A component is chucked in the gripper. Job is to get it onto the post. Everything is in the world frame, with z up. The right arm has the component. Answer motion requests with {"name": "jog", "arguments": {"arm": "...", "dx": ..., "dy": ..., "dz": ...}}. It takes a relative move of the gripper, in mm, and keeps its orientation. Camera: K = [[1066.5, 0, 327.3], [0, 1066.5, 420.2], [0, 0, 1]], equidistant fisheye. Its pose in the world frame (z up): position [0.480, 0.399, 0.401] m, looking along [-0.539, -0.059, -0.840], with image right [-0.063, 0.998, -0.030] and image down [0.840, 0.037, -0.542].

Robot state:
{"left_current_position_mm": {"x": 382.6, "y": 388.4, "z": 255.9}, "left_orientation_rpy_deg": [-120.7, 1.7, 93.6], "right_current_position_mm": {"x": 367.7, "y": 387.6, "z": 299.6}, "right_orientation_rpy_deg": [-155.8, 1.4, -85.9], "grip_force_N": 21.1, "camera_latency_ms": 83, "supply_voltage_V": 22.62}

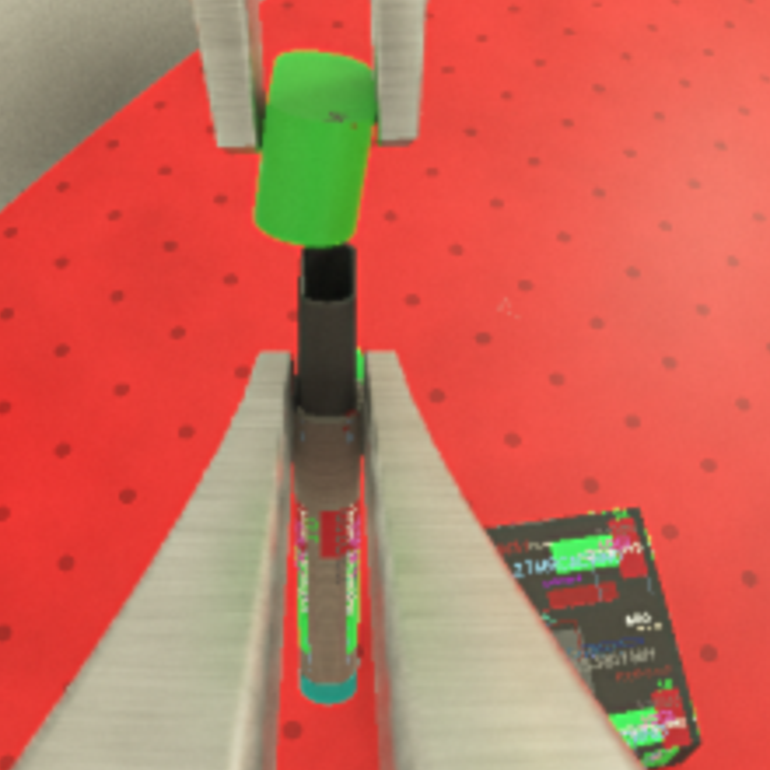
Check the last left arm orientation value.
[-120.7, 1.7, 93.6]
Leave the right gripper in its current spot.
{"name": "jog", "arguments": {"arm": "right", "dx": 0.0, "dy": 0.0, "dz": 0.0}}
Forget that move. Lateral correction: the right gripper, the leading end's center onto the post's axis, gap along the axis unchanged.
{"name": "jog", "arguments": {"arm": "right", "dx": -2.7, "dy": 2.9, "dz": -1.2}}
